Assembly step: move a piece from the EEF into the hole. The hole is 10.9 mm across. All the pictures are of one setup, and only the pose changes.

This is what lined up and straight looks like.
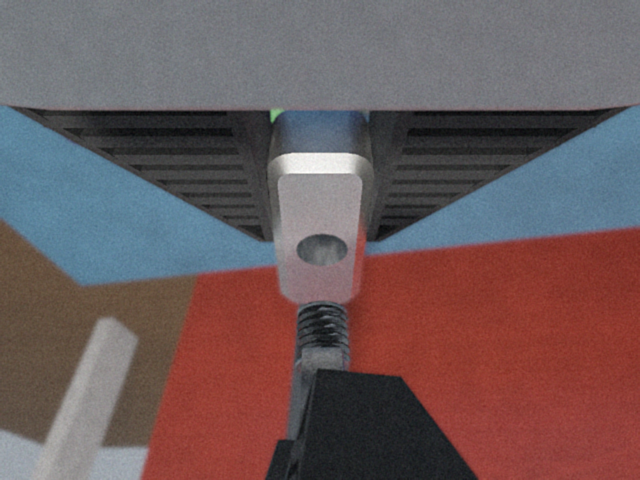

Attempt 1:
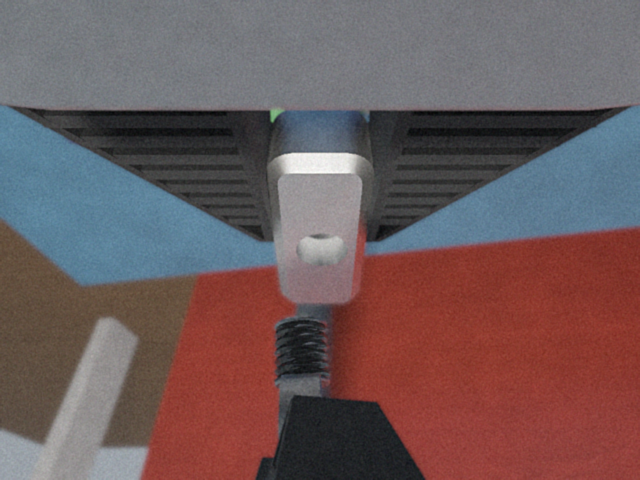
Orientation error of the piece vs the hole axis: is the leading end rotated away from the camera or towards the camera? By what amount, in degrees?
9° towards

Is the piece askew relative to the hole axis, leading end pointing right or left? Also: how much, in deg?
3° left
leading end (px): x=300, y=324

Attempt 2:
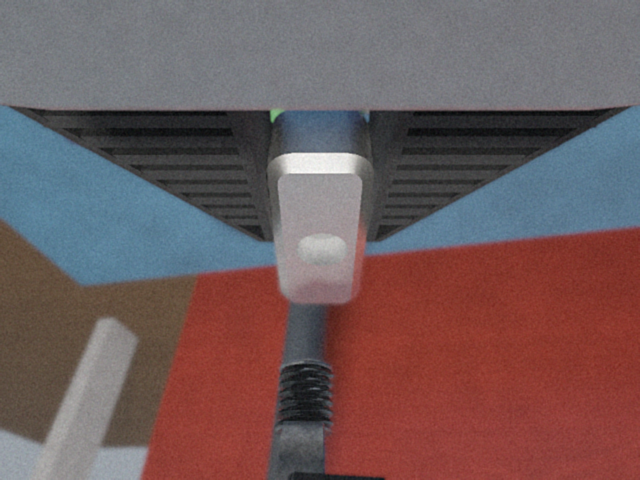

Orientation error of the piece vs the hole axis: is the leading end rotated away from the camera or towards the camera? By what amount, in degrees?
4° towards

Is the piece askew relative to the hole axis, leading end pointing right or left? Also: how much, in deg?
1° right
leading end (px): x=306, y=367

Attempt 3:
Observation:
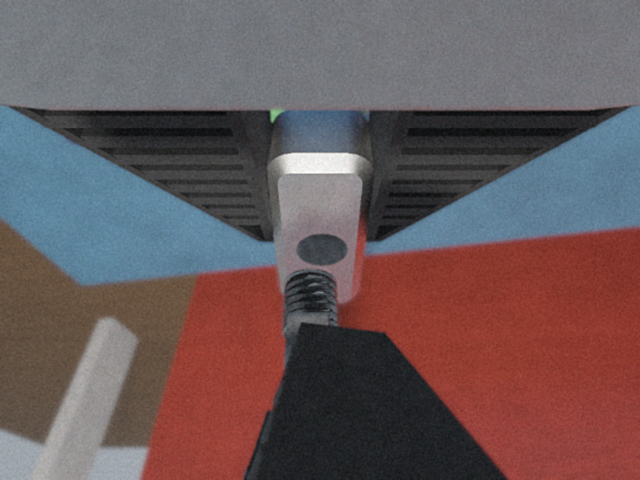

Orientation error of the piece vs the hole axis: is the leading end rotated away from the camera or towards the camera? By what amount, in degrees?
2° towards

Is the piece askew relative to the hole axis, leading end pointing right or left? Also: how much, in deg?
0°
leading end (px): x=310, y=282

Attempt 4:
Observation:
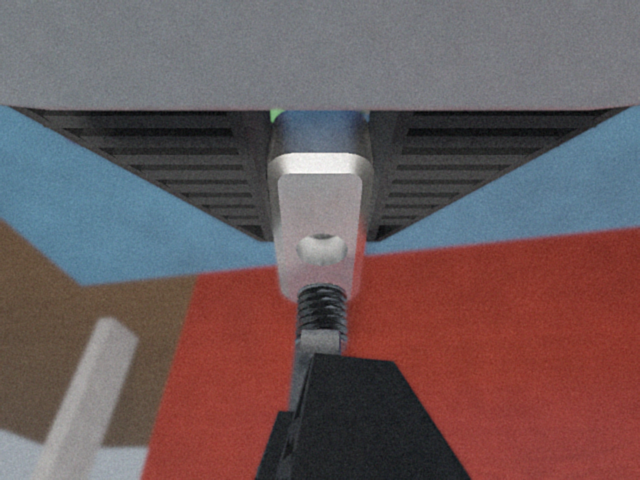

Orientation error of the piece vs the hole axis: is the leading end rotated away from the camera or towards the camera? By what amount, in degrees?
5° towards

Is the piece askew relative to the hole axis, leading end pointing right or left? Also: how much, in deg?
1° right
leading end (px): x=322, y=293

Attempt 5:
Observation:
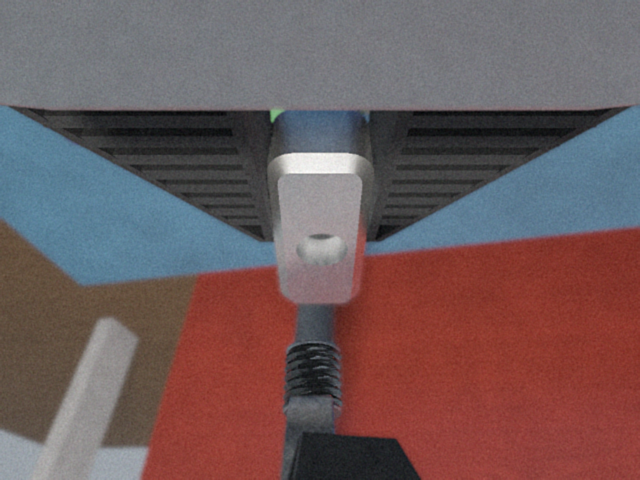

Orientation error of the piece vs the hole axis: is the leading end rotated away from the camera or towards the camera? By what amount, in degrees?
0°

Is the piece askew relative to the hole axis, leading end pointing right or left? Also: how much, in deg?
0°
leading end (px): x=313, y=350

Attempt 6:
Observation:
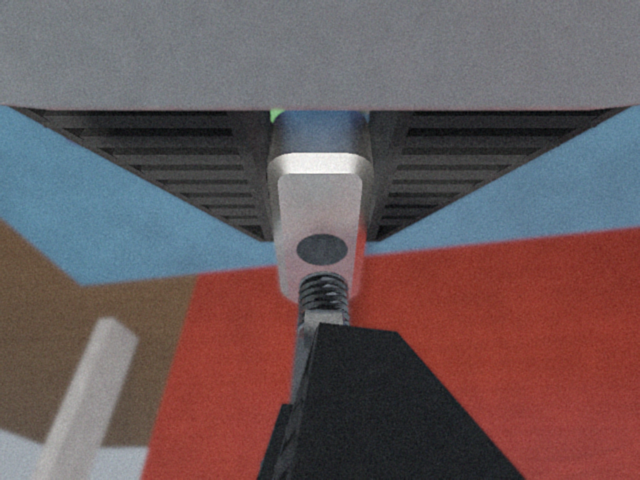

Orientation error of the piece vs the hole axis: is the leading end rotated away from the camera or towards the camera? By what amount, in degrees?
0°

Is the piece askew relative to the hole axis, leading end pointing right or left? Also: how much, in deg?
0°
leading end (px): x=323, y=284

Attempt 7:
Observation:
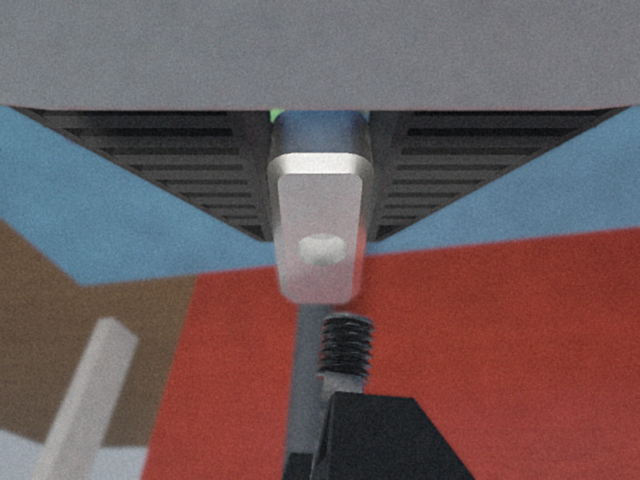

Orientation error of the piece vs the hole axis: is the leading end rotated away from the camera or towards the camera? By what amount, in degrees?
14° towards

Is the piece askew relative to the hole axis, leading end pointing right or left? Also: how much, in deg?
9° right
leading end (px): x=349, y=320
